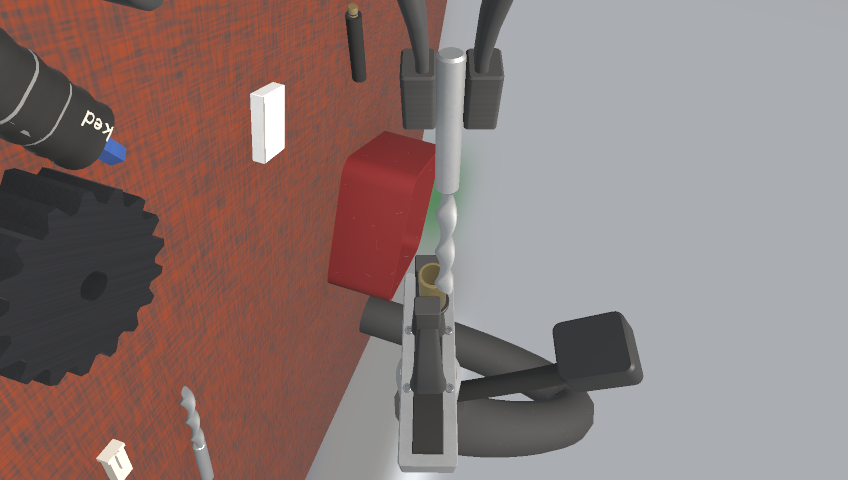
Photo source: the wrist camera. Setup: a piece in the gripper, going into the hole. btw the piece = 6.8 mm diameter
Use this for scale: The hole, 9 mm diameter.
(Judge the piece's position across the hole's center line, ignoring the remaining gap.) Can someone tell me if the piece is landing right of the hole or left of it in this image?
It's landing right of it.
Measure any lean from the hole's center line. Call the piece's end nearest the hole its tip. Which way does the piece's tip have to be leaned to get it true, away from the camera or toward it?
Away
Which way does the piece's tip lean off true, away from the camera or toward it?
Toward
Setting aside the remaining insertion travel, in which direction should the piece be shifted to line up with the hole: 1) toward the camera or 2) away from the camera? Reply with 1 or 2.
2
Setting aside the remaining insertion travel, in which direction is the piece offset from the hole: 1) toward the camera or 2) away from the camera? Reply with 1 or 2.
1
